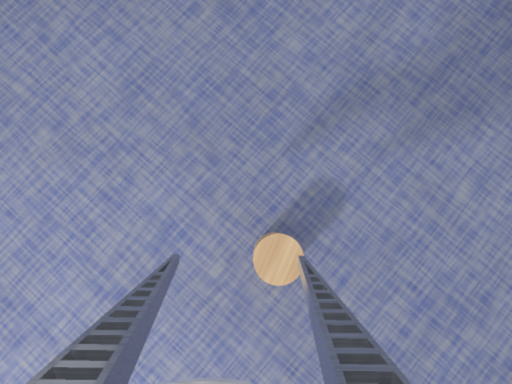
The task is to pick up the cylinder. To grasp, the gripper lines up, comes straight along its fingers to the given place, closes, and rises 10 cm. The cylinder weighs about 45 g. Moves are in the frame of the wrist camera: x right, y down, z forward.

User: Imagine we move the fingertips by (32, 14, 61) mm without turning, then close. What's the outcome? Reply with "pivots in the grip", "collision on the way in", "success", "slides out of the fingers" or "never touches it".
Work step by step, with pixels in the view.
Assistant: Open fingertips: (235, 257) and (324, 258)
Their height above the table: 39 mm
Way in: clear.
The fingers overlap it by 23 mm from their tips.
Width at the pads: 39 mm
Once gripped, the pads press on it head-on.
Weight: about 45 g
Center of mass: (275, 255)
The pads can hold that.
Answer: success

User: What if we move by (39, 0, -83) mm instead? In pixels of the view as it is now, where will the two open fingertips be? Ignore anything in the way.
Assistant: (225, 314) and (445, 317)

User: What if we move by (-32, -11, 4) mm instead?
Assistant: (132, 240) and (248, 241)
